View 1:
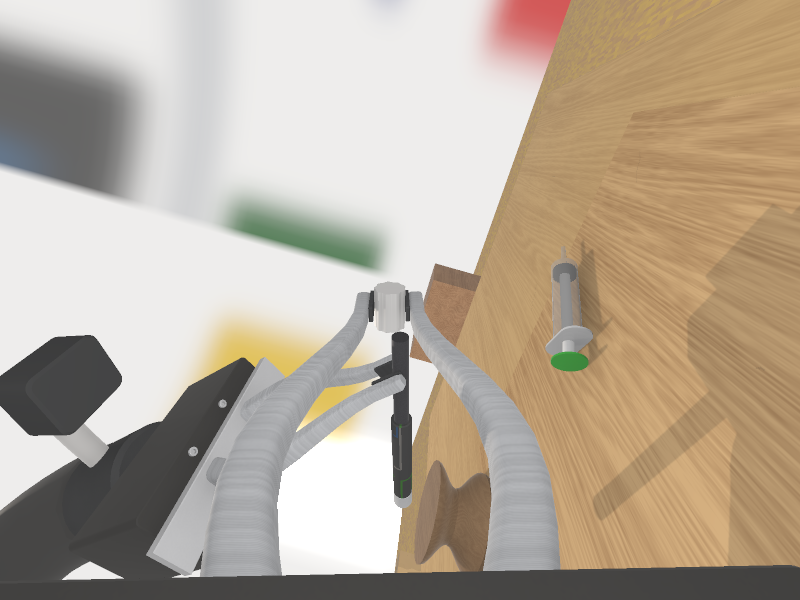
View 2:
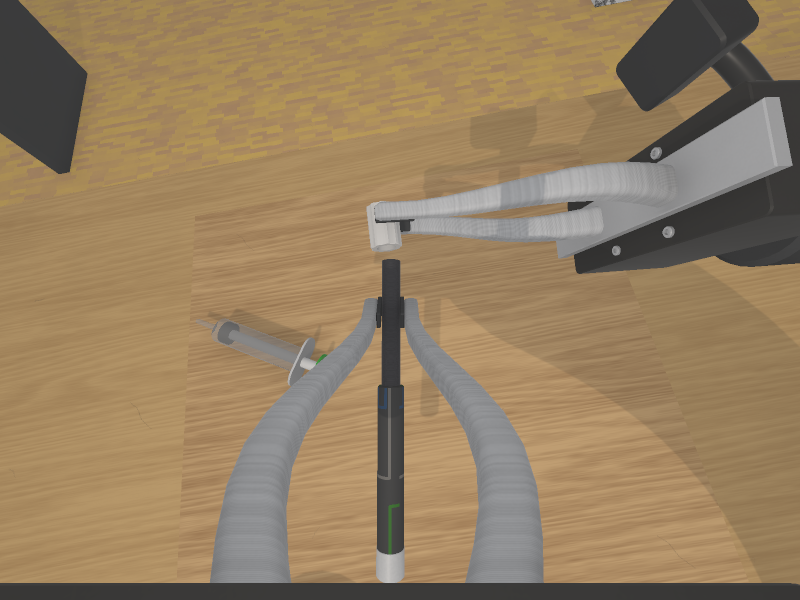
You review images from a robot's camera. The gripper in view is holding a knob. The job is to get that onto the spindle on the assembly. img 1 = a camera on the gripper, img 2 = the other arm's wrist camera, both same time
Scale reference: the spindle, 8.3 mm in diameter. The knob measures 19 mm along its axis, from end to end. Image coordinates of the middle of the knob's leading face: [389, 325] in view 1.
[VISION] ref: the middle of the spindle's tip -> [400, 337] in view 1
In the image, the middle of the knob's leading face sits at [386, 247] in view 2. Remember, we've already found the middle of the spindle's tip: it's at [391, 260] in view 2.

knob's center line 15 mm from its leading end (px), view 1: [389, 296]
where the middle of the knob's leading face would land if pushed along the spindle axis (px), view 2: [386, 258]
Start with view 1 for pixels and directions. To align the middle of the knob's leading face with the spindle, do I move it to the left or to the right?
right
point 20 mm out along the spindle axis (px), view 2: [391, 218]
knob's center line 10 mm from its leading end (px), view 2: [384, 226]
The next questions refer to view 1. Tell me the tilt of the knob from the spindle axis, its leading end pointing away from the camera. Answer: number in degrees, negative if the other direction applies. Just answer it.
-7
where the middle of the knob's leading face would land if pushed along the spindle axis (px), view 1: [390, 334]
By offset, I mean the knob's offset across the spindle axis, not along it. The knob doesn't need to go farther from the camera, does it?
No, it doesn't.
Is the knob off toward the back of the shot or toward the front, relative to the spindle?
Toward the back
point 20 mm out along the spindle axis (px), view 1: [399, 300]
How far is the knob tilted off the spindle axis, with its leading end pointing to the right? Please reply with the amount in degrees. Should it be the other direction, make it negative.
-2
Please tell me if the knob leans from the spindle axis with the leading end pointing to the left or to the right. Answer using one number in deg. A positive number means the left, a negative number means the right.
+2
